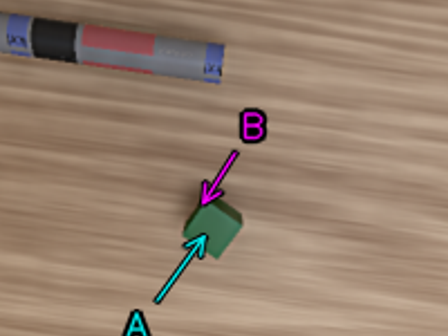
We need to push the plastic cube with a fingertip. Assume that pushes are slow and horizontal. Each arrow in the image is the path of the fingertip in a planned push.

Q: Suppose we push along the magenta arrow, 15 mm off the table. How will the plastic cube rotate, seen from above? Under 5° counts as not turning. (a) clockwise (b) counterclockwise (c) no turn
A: b
